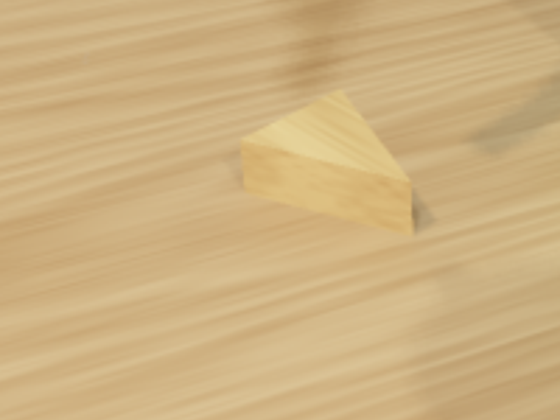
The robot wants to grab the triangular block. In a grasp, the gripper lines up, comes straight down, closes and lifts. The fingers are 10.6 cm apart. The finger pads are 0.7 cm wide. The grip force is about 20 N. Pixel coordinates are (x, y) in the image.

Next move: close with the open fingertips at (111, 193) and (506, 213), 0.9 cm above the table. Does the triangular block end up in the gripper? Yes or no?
Yes
